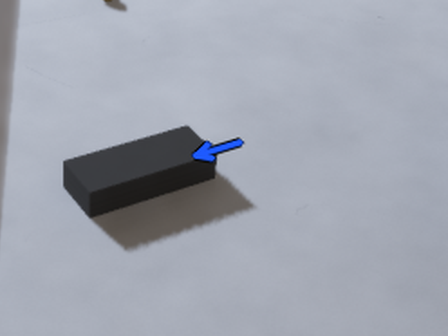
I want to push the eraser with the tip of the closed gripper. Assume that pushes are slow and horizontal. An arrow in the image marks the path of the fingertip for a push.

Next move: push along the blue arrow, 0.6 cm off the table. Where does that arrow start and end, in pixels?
From [239, 142] to [196, 155]

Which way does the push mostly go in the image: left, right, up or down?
left

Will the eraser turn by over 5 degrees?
No.
